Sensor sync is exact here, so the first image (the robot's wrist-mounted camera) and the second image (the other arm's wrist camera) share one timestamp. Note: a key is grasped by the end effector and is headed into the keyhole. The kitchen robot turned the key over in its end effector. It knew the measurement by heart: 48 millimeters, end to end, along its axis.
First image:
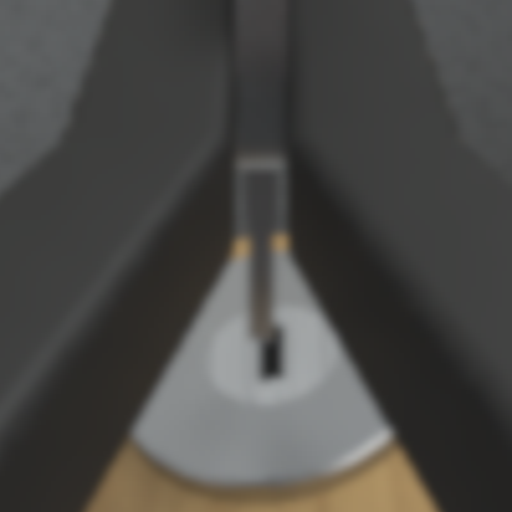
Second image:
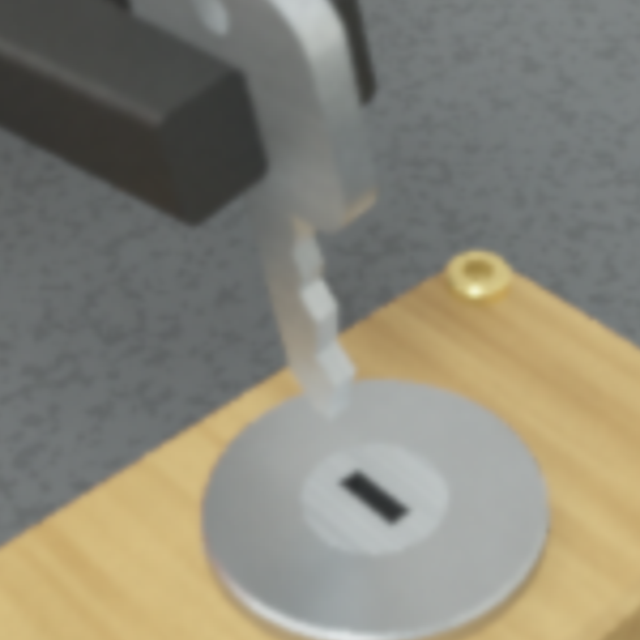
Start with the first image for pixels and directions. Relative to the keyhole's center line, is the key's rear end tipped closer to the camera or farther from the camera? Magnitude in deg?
Closer, 4°
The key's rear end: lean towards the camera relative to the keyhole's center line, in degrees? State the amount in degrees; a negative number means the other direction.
4
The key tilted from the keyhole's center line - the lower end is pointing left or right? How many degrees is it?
Left, 8°
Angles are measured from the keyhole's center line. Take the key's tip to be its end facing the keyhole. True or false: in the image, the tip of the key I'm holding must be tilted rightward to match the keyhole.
True
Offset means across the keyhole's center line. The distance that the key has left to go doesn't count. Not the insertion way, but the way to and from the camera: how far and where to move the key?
4.9 mm farther from the camera
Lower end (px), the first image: (261, 332)
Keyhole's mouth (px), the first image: (271, 352)
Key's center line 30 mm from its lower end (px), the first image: (261, 58)
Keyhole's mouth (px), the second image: (374, 497)
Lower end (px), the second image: (333, 406)
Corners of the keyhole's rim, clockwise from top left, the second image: (336, 483), (357, 468), (413, 511), (391, 527)
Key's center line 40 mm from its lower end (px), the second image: (237, 39)
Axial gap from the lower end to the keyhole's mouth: 7.4 mm
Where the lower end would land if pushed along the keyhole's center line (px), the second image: (336, 468)
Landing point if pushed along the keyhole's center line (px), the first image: (272, 391)
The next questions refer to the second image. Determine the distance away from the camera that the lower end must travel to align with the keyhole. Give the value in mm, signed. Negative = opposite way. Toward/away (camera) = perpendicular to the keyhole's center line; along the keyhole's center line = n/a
-3.7
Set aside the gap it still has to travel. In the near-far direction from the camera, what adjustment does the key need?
Move it nearer the camera.
